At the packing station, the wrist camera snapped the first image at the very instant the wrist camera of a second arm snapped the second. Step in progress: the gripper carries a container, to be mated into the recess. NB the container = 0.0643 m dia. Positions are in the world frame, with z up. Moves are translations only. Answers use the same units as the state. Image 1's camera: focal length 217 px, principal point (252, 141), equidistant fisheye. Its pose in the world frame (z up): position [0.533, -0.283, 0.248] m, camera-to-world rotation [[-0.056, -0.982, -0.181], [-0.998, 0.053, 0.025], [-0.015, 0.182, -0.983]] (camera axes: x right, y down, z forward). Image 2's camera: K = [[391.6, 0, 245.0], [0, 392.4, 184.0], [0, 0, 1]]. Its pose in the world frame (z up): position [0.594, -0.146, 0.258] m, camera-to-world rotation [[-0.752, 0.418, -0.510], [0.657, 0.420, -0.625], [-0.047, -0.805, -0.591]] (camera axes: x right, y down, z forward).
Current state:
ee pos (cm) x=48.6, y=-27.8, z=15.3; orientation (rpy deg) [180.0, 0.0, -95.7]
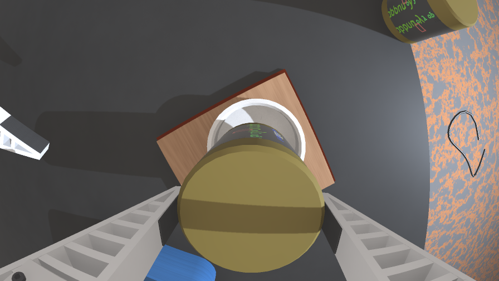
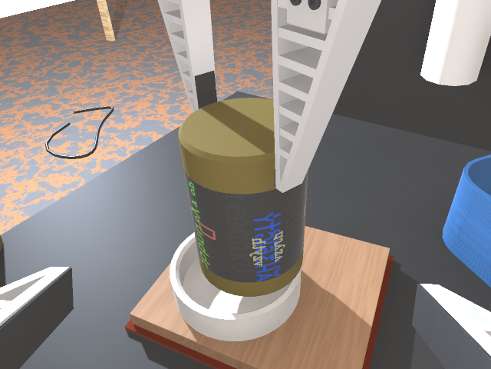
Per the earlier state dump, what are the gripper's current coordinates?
x=48.6, y=-27.8, z=15.3
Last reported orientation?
[180.0, 0.0, -95.7]
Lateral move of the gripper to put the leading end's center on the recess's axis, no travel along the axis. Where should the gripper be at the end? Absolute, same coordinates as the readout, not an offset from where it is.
x=49.6, y=-28.1, z=15.3
